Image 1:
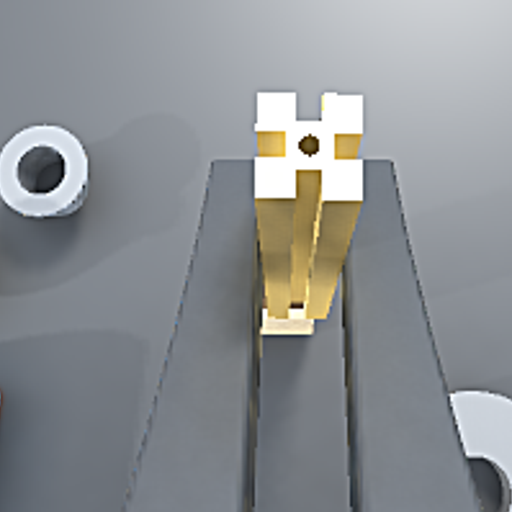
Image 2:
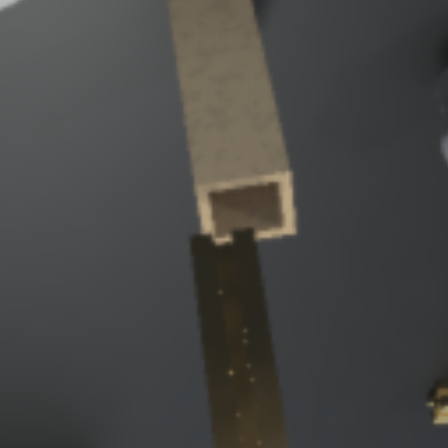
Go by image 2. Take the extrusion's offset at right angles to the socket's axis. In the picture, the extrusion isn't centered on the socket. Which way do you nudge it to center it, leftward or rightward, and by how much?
Rightward, 4.7 mm

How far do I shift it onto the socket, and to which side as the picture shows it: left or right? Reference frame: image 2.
4.7 mm to the right

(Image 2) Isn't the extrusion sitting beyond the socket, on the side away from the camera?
No

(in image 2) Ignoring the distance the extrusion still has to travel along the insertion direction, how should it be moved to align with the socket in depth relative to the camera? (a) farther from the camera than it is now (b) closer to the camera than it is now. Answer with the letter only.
a

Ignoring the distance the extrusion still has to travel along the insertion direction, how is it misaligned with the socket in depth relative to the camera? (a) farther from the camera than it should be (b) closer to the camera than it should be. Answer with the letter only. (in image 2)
b

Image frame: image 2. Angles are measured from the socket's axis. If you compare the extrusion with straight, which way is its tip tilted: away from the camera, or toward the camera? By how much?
Toward the camera, 2 degrees

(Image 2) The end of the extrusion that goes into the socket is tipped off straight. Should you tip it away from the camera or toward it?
away

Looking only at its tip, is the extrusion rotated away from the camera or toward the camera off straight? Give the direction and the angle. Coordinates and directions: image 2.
Toward the camera, 2°
